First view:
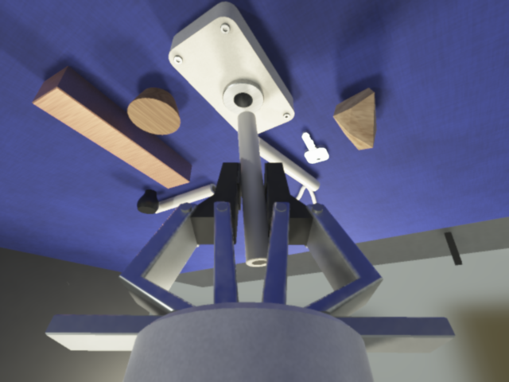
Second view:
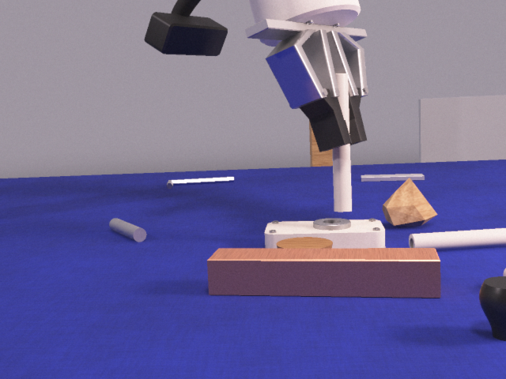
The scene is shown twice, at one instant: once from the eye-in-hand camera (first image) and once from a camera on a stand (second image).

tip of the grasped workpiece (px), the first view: [246, 118]
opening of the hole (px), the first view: [243, 100]
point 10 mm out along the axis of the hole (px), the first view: [242, 112]
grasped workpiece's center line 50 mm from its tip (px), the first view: [252, 186]
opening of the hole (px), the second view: [331, 221]
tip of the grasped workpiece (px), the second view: [343, 211]
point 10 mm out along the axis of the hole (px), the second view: [331, 206]
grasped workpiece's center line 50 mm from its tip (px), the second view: [340, 135]
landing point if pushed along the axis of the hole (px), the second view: [343, 221]
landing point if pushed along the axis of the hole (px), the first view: [246, 109]
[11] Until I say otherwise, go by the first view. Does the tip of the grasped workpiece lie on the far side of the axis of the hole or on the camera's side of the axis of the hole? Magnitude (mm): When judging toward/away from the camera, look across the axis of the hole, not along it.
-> far side, 7.5 mm
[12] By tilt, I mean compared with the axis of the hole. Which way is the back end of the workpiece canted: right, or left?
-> It's canted right.
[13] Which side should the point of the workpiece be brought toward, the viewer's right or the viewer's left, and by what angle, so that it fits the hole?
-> The viewer's right, 5°
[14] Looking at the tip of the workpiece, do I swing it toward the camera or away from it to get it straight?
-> Toward
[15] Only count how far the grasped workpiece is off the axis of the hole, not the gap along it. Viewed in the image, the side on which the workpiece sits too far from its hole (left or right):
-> Right
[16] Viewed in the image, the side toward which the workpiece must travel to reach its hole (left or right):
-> Left
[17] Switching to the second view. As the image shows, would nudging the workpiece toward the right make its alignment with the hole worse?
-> Yes
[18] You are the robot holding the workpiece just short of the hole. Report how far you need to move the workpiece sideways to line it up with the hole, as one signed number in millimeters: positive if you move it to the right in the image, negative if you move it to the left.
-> -7.6 mm
